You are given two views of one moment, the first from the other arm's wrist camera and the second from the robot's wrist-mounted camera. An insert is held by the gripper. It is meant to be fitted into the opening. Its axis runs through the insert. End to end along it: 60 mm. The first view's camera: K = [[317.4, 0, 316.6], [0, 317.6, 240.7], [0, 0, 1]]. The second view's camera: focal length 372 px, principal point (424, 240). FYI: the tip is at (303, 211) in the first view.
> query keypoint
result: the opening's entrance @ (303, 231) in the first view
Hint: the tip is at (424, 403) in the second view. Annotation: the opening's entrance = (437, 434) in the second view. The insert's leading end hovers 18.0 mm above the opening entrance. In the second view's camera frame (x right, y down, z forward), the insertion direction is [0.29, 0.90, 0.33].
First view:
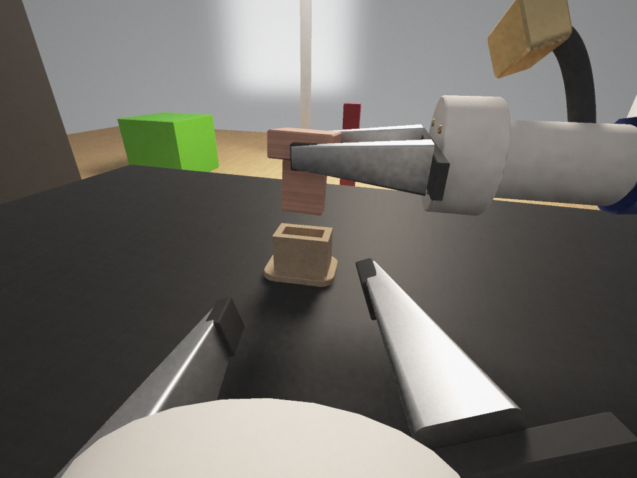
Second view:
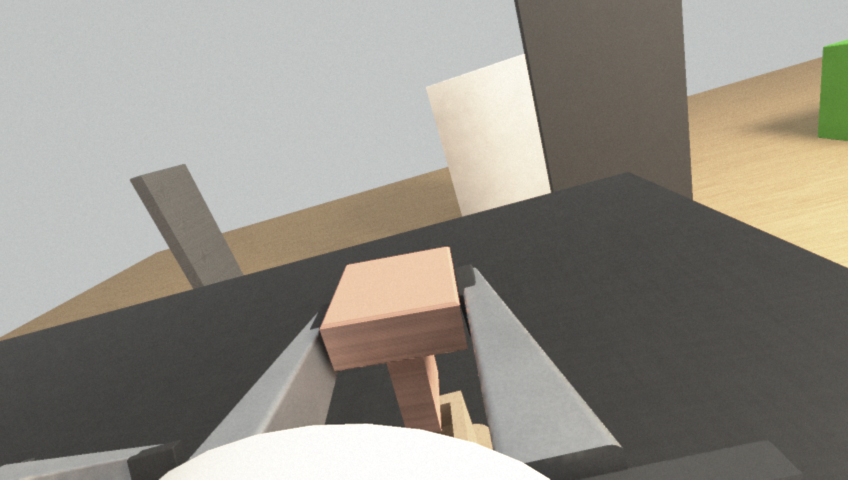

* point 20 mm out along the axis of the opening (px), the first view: (303, 208)
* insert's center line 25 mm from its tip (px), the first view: (304, 179)
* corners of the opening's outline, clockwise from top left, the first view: (286, 226), (324, 230), (322, 237), (281, 233)
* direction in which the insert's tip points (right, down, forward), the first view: [-0.07, 0.92, 0.38]
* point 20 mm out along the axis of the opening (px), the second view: (424, 399)
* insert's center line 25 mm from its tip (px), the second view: (412, 356)
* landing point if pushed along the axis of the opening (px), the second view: (436, 434)
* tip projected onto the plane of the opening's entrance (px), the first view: (303, 232)
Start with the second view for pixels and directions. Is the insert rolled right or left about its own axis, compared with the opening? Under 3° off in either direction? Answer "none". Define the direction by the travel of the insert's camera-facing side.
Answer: none
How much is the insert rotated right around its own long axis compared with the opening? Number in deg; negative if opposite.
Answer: -1
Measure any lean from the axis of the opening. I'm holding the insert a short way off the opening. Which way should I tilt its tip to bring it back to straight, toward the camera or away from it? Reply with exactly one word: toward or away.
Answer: toward
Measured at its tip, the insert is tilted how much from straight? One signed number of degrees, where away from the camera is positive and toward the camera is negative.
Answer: +3°
